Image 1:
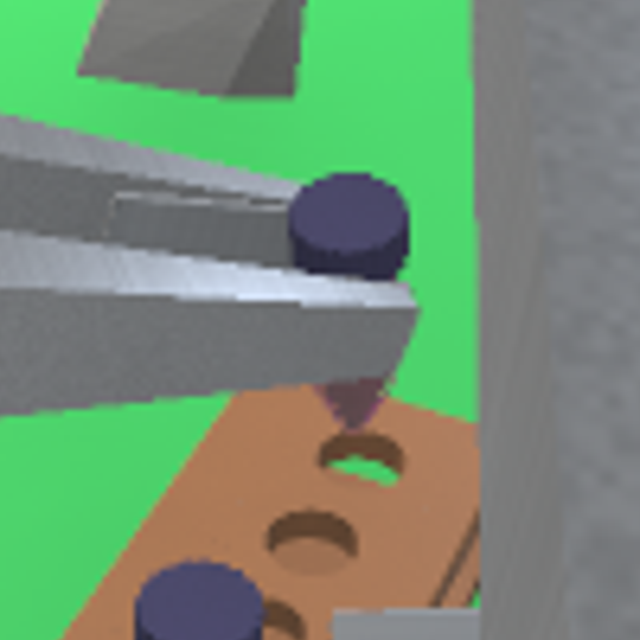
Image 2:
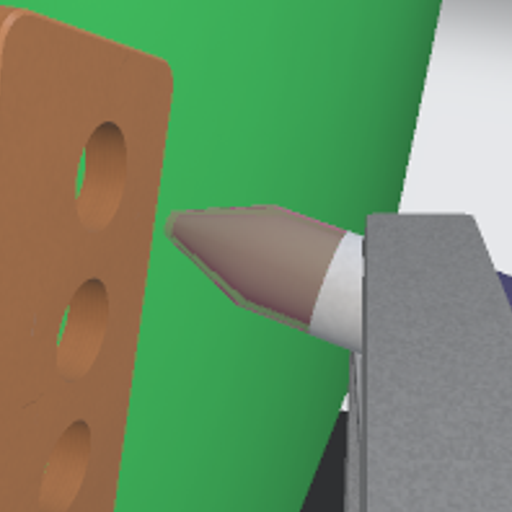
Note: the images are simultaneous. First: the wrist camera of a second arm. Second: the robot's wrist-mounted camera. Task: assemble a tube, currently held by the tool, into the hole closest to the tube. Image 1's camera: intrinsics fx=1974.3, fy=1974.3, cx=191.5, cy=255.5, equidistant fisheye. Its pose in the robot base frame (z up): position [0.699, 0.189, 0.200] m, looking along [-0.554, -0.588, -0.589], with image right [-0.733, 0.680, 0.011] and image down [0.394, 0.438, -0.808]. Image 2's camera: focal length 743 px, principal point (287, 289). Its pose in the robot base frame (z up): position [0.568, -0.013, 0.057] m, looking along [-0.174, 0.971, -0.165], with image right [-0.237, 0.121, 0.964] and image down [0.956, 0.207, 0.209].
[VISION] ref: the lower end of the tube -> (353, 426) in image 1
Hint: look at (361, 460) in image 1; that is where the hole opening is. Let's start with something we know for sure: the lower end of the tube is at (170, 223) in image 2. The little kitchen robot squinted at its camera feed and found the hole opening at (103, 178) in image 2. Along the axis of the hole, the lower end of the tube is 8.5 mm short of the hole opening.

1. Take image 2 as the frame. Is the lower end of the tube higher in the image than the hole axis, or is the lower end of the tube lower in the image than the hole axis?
Lower

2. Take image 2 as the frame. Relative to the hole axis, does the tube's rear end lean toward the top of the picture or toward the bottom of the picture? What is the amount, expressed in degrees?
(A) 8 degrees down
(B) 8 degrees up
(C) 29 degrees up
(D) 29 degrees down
A

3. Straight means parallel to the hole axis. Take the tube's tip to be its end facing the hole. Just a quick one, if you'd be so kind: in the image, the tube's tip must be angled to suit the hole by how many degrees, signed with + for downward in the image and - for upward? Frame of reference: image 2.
+8°
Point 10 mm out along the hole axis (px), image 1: (366, 404)
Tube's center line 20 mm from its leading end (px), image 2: (344, 288)
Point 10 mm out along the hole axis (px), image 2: (189, 195)
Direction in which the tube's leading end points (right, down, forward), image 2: [-0.92, -0.35, 0.16]
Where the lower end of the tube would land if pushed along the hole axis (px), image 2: (97, 208)
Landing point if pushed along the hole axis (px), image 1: (349, 474)

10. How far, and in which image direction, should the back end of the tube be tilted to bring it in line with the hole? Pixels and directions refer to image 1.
4° to the right

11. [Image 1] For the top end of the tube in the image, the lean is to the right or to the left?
left

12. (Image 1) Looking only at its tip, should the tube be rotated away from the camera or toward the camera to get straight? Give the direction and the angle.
Toward the camera, 8°
